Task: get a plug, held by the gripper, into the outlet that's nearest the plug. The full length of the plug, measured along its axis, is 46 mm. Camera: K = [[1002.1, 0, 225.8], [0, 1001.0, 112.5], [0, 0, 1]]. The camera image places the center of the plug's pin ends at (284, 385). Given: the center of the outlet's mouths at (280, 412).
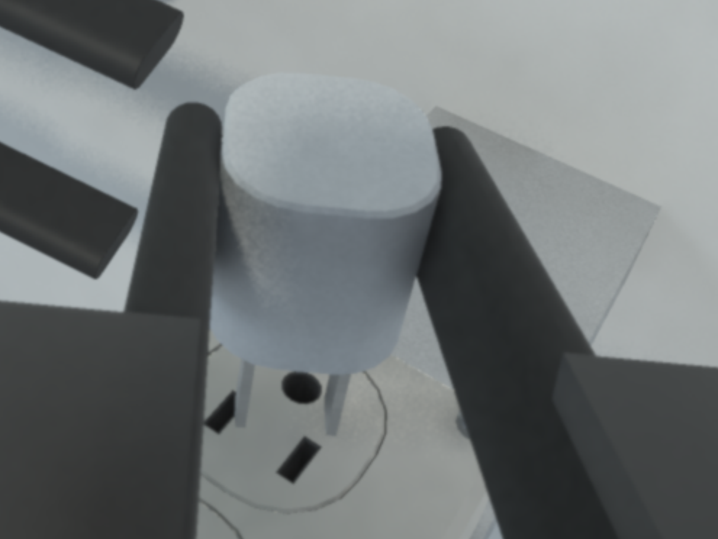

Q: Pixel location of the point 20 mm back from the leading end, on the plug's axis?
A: (302, 288)

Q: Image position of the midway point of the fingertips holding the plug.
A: (313, 178)

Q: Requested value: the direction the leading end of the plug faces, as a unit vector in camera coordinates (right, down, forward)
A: [-0.09, 0.81, 0.58]

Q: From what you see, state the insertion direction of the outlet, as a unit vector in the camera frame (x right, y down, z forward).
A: [-0.10, 0.80, 0.59]

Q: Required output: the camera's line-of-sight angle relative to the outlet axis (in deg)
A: 38 degrees

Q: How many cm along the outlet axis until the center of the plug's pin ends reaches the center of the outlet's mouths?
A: 0.45 cm

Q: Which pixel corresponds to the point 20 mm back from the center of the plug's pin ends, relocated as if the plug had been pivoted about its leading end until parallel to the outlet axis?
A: (305, 290)

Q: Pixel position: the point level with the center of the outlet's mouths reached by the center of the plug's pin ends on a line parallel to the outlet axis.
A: (280, 404)

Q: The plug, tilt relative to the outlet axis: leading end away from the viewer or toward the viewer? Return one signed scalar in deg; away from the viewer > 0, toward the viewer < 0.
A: 0

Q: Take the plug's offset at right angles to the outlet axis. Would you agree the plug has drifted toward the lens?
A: No

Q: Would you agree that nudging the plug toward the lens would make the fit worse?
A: No

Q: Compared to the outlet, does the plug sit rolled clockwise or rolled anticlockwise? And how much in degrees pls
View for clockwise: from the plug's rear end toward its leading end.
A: anticlockwise, 32 degrees

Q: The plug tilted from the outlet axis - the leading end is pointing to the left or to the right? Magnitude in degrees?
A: right, 1 degree
